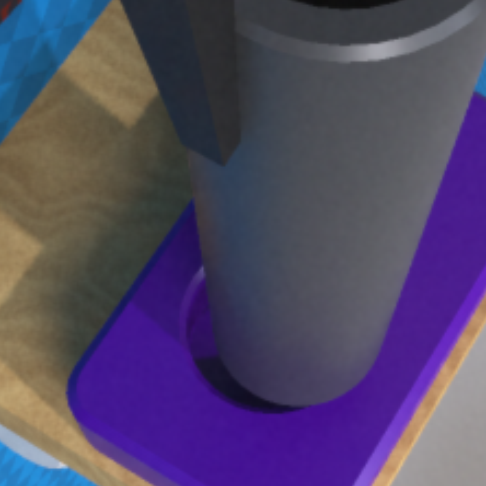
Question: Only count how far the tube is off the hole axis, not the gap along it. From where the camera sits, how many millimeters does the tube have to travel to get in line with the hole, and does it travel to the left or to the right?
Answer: 4 mm, to the left
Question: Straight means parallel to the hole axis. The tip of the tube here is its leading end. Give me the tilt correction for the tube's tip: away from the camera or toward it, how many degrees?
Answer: Toward the camera, 3°
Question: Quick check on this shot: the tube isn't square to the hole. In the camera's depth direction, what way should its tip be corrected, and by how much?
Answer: Toward the camera, 3°
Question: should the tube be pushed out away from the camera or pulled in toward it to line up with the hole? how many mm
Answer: pushed out away from the camera, 3 mm
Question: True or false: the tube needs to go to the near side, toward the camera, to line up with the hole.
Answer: False
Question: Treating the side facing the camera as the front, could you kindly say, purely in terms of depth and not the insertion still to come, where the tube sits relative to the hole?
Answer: In front of it
